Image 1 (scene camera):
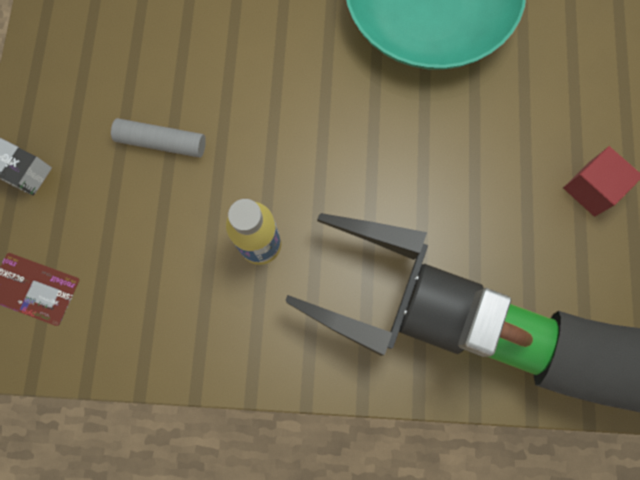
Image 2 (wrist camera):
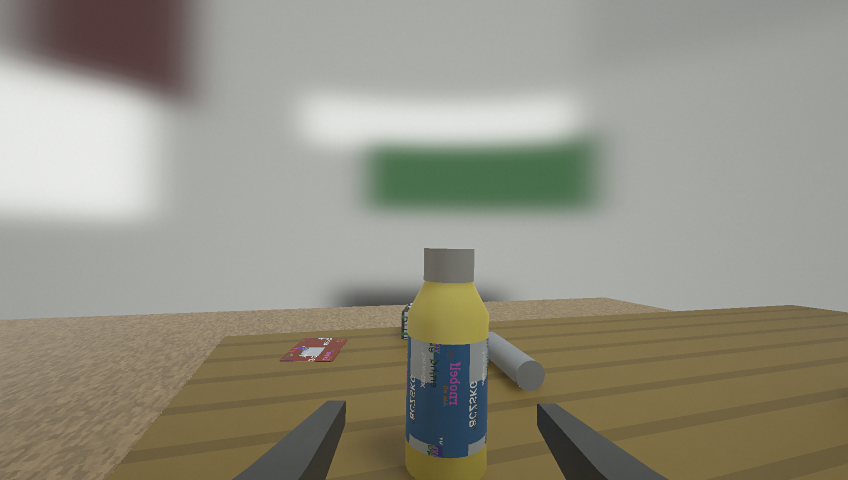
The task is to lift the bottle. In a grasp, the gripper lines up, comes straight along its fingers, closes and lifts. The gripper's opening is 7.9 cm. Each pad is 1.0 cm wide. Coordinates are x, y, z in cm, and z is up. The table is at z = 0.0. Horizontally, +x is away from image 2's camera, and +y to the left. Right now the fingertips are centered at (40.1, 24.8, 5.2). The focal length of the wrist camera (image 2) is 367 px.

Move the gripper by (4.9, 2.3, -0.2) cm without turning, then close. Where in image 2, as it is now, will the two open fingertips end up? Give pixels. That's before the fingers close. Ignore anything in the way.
(322, 372) and (466, 374)

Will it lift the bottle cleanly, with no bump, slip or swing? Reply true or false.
false

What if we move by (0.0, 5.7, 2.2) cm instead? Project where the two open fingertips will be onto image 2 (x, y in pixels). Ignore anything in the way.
(208, 354) and (400, 357)

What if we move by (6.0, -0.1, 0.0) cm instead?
(369, 362) and (506, 365)

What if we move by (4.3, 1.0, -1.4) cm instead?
(344, 399) and (493, 401)

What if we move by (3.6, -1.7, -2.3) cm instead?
(393, 425) and (547, 427)

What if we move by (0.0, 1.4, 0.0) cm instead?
(310, 410) and (502, 413)

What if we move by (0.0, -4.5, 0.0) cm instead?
(455, 413) and (646, 415)
